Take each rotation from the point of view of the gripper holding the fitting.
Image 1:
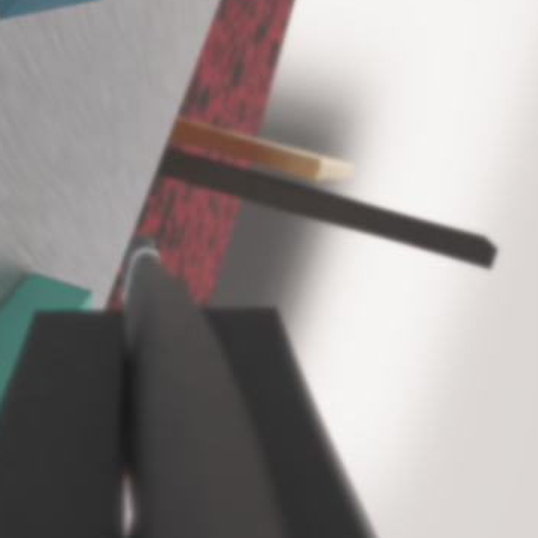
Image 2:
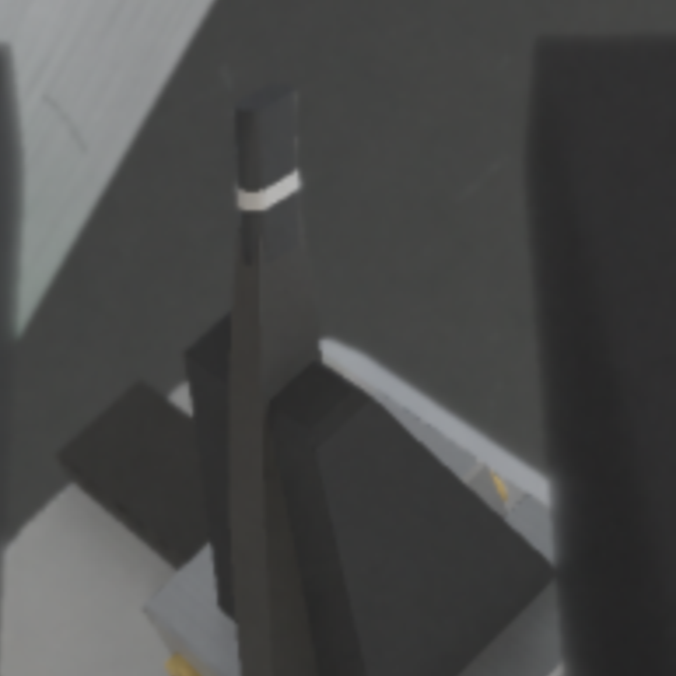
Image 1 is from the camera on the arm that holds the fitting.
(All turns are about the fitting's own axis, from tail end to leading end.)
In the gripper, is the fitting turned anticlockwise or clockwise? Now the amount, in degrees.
Clockwise, 14 degrees

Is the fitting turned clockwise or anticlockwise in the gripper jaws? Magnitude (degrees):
Clockwise, 14 degrees
